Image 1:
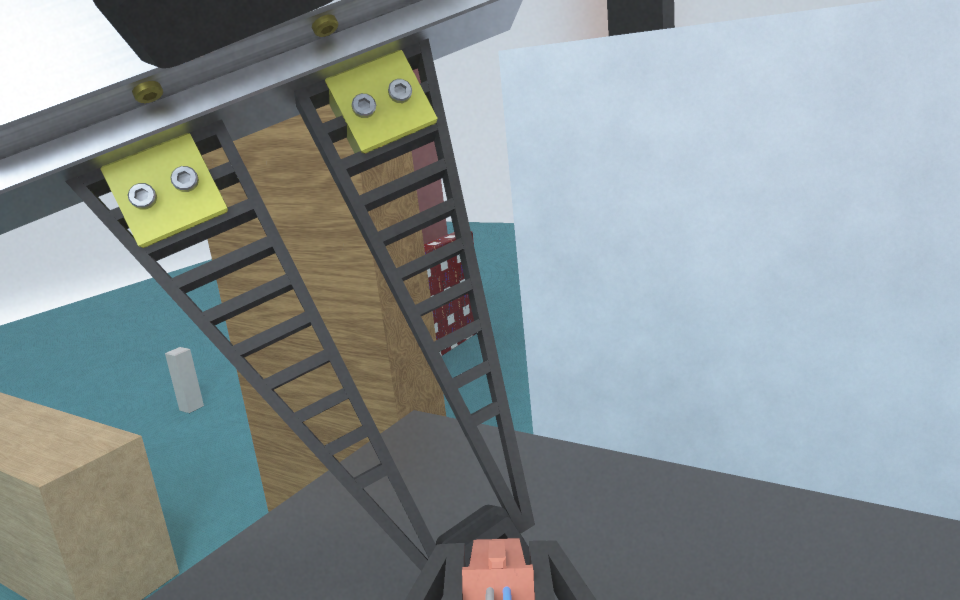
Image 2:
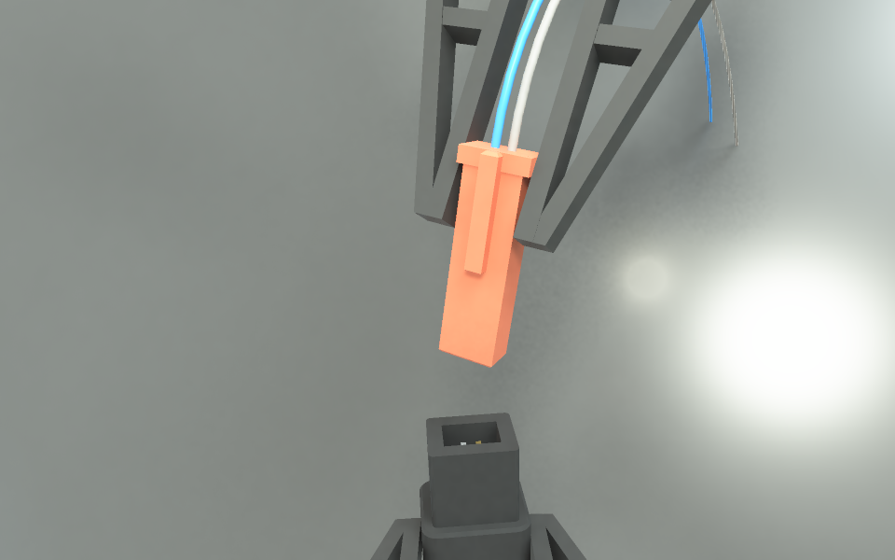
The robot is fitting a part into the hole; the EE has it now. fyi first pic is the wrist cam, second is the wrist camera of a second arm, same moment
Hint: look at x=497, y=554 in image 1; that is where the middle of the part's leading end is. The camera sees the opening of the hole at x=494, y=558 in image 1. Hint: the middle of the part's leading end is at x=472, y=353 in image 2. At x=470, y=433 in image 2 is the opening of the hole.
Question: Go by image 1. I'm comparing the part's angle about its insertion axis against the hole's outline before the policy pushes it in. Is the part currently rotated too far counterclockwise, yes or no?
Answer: No.

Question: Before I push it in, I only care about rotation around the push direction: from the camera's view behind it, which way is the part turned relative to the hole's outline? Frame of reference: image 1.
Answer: Clockwise

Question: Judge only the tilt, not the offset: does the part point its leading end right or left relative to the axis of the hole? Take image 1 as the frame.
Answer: Right

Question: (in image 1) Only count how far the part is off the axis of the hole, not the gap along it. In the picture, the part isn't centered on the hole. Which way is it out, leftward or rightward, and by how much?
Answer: Leftward, 1.6 mm

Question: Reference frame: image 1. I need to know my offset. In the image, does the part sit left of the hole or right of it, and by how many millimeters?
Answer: Left of it, 1.6 mm

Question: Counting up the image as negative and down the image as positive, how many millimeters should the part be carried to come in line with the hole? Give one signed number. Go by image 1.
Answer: +1.8 mm

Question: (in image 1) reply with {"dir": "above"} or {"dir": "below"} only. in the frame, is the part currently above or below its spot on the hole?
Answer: {"dir": "above"}

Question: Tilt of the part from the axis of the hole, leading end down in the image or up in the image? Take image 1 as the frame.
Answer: Up

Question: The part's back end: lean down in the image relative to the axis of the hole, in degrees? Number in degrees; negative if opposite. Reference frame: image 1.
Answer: 5

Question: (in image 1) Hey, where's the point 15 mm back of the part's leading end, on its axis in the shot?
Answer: x=497, y=574

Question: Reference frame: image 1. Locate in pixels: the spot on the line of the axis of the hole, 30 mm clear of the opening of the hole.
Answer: x=528, y=581

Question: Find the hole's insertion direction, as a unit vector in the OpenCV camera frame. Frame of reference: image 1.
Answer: [-0.13, 0.25, 0.96]

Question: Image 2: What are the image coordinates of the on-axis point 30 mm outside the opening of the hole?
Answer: x=463, y=211

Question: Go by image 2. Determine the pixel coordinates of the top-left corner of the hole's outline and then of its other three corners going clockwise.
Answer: x=441, y=425, x=496, y=421, x=501, y=442, x=443, y=446

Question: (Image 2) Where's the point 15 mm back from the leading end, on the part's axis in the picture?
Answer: x=490, y=235

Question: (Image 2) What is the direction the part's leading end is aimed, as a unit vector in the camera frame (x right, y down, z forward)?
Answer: [-0.12, 0.93, 0.34]

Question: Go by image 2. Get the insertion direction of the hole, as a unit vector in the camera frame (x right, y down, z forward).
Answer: [0.04, 0.94, 0.34]

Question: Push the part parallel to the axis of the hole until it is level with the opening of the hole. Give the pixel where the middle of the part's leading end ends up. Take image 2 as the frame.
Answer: x=475, y=443

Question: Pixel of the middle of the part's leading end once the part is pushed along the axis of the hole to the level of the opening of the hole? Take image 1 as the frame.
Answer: x=485, y=547
